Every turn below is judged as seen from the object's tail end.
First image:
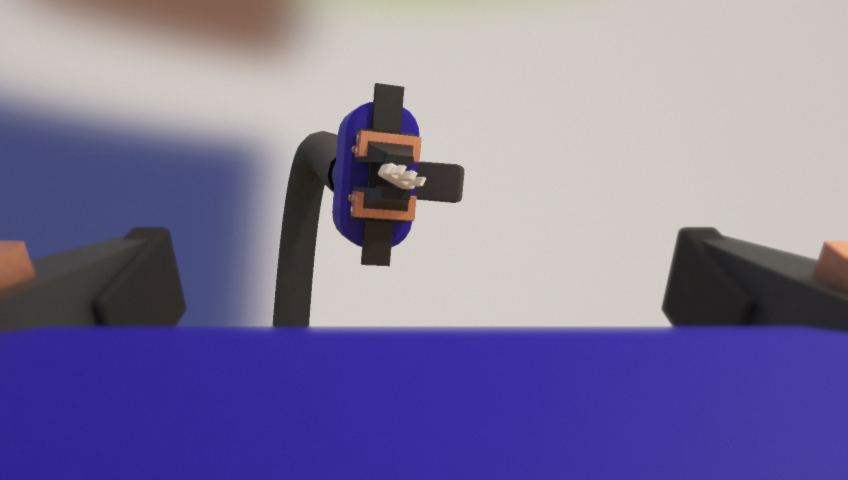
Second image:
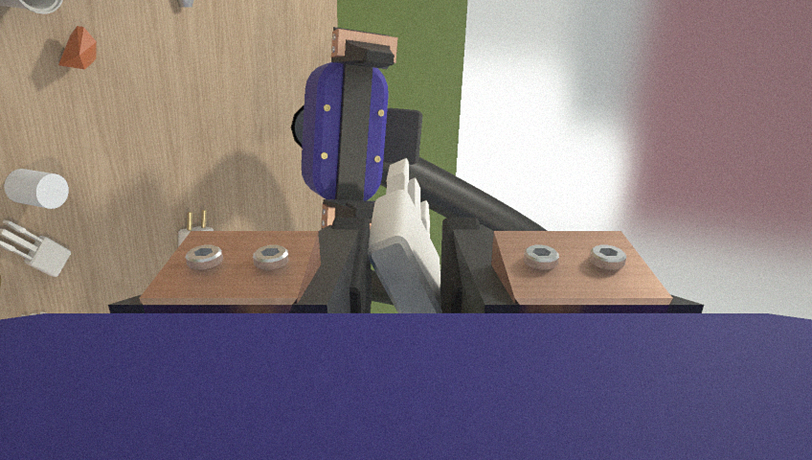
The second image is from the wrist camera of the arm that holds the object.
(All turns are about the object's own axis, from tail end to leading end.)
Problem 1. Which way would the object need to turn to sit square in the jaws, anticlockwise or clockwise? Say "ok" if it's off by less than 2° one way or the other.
clockwise
